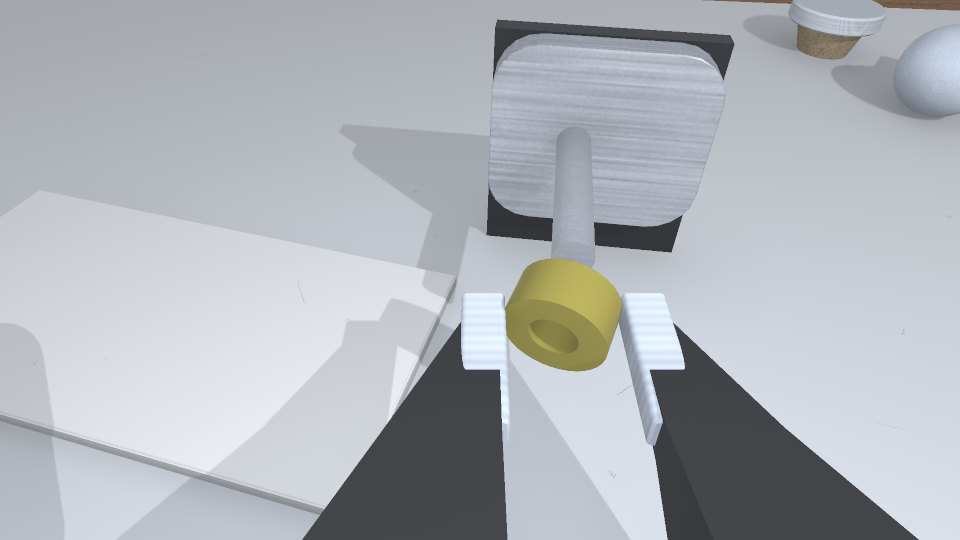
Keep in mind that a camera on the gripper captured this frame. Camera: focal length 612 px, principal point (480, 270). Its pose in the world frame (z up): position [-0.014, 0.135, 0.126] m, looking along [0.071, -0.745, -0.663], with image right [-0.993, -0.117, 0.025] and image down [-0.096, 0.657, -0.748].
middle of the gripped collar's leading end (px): (570, 295)
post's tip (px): (573, 259)
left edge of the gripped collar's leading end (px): (521, 282)
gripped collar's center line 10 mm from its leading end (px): (554, 333)
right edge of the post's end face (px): (595, 259)
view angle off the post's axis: 40°
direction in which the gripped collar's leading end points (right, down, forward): [0.39, -0.71, 0.59]
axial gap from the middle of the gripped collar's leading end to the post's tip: 9.6 mm
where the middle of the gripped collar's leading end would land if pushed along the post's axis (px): (570, 264)
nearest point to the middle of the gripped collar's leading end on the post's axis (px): (572, 289)
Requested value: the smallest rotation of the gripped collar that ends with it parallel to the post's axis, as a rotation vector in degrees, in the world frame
[9, 0, 16]
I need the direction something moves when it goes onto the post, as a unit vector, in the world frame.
[0.00, -1.00, 0.00]
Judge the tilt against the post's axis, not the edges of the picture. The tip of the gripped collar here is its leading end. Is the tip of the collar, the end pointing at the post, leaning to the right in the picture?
Yes
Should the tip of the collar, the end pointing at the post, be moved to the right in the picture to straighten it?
No
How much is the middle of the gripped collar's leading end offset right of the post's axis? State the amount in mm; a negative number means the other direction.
-0.5
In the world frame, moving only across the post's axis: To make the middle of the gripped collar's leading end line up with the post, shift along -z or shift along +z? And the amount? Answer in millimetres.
+z, 1.5 mm
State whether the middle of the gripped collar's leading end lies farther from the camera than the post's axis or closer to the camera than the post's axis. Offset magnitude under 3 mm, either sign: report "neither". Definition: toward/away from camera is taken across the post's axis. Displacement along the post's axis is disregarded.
neither
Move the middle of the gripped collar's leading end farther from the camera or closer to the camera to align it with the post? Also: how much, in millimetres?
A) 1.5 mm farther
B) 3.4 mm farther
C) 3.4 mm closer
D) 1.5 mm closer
D
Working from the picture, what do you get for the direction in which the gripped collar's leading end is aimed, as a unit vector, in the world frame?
[-0.28, -0.95, 0.15]
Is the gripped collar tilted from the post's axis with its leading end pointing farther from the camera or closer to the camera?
closer
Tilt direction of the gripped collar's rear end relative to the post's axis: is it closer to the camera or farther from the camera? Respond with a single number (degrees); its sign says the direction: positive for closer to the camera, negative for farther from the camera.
-7
